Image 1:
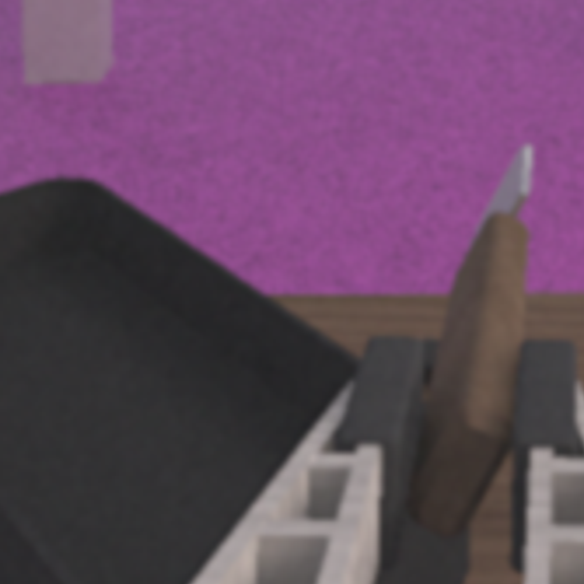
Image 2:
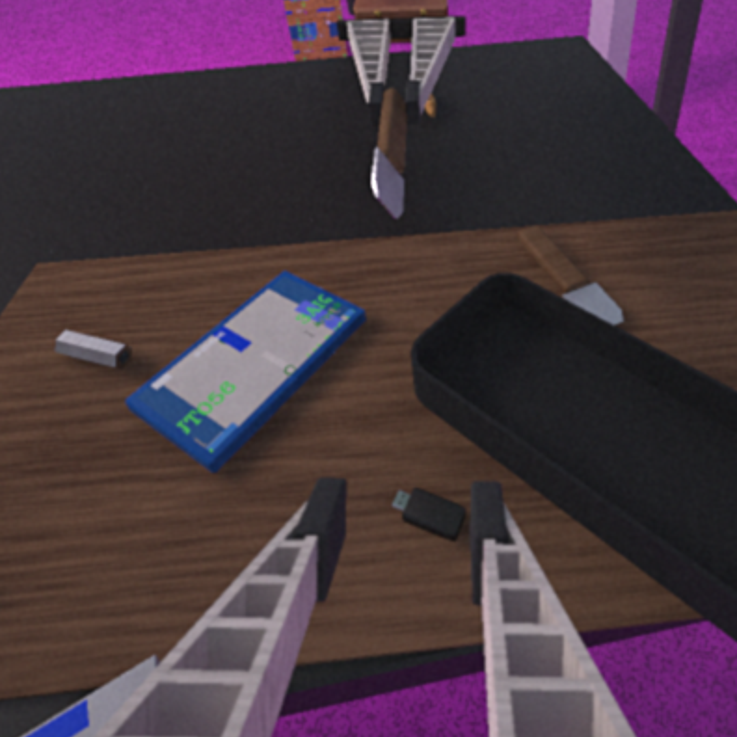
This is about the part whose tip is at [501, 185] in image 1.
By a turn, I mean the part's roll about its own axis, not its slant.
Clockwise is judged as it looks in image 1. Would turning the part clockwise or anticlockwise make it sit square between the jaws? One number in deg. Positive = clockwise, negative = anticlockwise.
-27.4

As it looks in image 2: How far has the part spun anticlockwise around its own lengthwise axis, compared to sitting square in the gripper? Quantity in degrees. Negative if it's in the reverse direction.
+27.4

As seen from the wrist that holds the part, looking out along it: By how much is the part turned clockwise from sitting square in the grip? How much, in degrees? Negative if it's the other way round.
+27.4
